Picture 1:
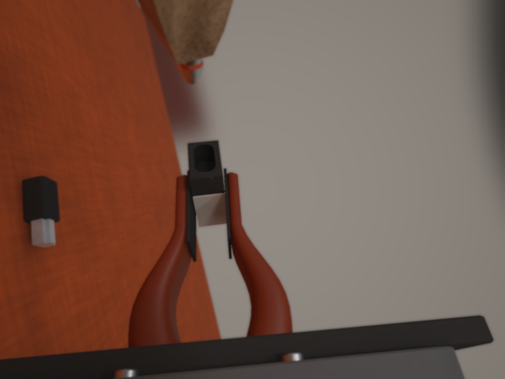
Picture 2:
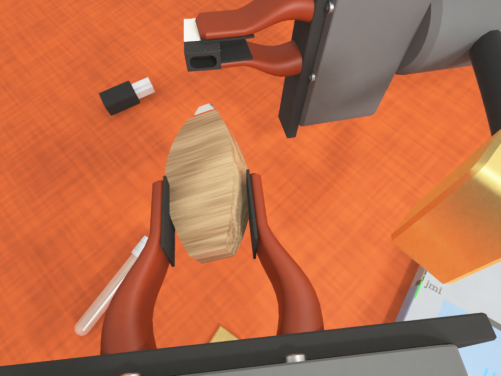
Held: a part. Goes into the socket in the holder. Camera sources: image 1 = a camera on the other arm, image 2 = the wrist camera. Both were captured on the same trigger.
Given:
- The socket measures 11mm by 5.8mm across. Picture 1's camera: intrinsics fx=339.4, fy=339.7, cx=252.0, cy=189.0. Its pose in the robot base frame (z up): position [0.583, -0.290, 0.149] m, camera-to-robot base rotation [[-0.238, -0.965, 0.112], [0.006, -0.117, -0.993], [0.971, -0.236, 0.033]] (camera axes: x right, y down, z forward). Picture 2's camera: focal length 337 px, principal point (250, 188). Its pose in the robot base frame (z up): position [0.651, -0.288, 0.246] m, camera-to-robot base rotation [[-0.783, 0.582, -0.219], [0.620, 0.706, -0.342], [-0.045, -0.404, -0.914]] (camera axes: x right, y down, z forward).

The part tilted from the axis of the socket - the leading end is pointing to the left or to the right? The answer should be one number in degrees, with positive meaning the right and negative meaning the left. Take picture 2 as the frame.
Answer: 0.0
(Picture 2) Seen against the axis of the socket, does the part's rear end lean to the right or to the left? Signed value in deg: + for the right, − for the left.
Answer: 0.0
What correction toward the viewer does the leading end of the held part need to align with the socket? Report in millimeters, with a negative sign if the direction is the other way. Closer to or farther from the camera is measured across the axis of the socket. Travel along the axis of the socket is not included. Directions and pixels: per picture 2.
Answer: 0.6
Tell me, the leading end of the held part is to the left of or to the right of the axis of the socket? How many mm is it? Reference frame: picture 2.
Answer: 0.0 mm
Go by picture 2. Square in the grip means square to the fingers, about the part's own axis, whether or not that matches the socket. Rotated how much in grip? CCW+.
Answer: +21.0°
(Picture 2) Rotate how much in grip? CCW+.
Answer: -21.0°
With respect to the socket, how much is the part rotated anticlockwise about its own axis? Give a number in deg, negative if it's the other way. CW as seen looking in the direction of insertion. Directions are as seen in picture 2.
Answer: 19.8
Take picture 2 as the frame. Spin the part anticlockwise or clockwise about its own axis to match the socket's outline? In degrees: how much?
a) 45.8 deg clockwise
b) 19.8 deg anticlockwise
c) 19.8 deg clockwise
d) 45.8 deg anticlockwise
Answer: c
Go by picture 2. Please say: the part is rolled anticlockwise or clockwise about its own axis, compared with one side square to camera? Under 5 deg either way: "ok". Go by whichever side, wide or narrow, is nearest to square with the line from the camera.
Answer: Anticlockwise
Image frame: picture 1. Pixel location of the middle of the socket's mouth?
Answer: (204, 157)
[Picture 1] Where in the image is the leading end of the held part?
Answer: (190, 76)
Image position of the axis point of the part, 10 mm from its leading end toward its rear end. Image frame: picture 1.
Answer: (183, 32)
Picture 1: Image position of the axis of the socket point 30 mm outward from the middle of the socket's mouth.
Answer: (190, 57)
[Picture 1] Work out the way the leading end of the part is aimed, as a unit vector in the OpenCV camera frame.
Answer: [-0.01, 0.64, 0.77]
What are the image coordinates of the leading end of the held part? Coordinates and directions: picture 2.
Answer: (205, 107)
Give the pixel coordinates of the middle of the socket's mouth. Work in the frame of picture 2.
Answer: (203, 62)
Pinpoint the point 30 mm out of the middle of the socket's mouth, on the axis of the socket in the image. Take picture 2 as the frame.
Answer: (205, 115)
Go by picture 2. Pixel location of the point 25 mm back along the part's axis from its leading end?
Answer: (208, 161)
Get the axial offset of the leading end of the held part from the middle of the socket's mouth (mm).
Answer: 25.4 mm
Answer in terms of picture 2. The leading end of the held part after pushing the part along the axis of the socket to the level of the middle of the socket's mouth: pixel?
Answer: (203, 63)
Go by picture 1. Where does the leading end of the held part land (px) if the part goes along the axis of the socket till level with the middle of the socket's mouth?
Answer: (202, 157)
